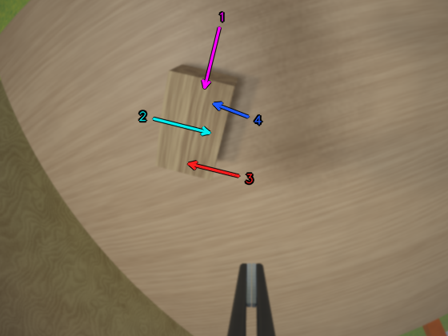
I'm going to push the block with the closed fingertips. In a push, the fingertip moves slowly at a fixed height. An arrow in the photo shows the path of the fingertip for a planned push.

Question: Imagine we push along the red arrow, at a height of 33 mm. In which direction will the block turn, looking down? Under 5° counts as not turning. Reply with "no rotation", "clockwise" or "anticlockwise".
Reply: clockwise
